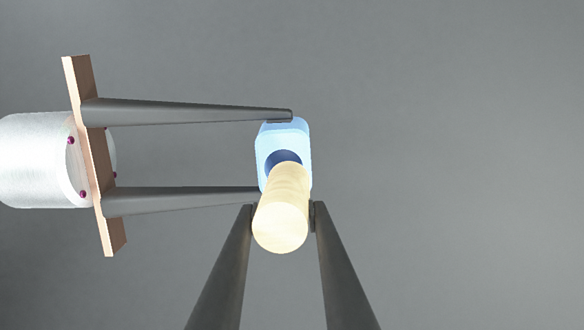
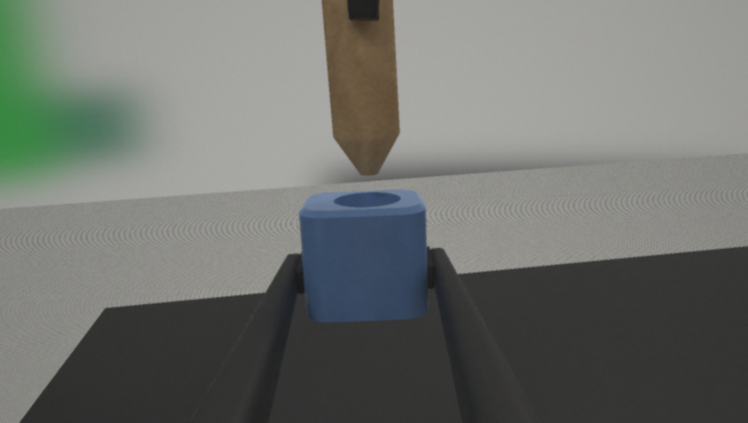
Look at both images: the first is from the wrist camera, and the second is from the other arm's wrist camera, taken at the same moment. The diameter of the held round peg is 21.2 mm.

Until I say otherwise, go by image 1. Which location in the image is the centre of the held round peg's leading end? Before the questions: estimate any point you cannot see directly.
[290, 173]
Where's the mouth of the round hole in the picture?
[283, 168]
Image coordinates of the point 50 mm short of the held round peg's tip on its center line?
[283, 208]
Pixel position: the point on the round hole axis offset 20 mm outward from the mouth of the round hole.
[282, 180]
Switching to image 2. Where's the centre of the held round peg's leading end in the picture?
[369, 173]
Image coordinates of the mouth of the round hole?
[367, 199]
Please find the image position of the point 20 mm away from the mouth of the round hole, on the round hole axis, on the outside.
[364, 136]
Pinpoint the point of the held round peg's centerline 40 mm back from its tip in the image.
[360, 45]
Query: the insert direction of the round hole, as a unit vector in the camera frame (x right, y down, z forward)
[0.04, 0.97, 0.24]
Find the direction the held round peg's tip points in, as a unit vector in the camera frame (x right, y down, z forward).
[0.06, 0.96, 0.27]
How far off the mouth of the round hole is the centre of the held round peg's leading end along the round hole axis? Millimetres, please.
7.5 mm
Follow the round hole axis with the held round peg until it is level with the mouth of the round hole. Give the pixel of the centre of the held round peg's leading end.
[370, 196]
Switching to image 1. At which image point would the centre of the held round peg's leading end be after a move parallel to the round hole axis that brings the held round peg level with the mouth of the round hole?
[290, 169]
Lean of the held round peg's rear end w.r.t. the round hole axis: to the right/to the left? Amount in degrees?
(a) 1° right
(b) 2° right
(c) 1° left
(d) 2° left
d
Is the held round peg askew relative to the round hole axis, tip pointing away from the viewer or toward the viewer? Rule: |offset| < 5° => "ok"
ok
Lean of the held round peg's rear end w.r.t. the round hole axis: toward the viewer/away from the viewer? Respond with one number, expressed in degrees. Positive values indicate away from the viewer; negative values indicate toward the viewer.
-1
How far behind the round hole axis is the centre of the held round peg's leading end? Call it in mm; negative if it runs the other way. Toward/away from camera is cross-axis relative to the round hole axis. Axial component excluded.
0.3
